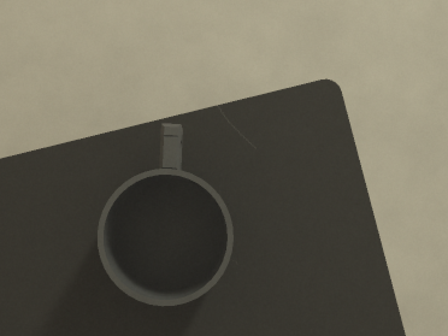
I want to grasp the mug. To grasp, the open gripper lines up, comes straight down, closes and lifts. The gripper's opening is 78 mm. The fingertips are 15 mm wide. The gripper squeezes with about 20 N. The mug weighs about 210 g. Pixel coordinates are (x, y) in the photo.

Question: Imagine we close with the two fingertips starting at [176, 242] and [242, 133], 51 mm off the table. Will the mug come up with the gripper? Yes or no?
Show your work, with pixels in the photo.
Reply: Way in: clear.
The fingers overlap it by 33 mm from their tips.
Width at the pads: 5 mm
Once gripped, the pads press on it about 5° from head-on.
Weight: about 210 g
Center of mass: [168, 225], 33 mm horizontally from the middle of where it's gripped
The pads can hold that.
Answer: Yes
